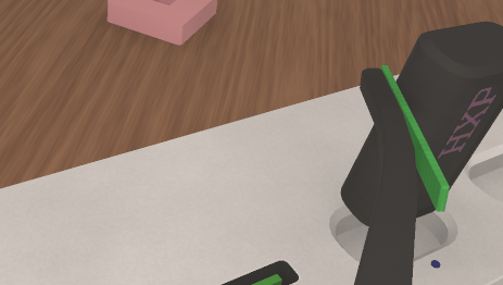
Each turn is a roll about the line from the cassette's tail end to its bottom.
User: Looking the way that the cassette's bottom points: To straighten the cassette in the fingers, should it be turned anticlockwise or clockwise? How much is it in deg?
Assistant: Clockwise, 29°
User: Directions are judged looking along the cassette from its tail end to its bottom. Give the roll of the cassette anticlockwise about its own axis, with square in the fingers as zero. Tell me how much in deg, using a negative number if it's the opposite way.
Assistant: 29
